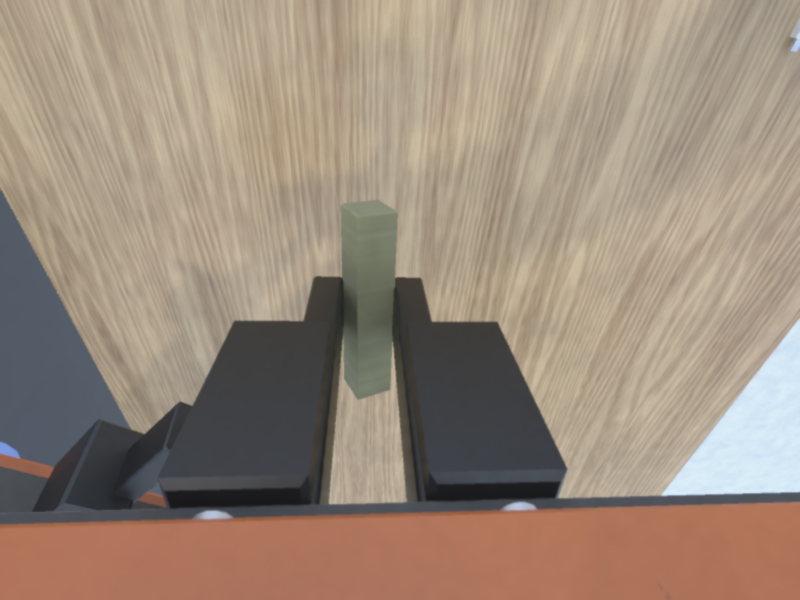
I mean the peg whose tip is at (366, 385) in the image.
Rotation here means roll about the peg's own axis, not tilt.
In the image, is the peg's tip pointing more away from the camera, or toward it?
away

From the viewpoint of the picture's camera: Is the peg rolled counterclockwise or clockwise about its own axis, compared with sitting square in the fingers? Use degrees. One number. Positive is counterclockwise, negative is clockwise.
24
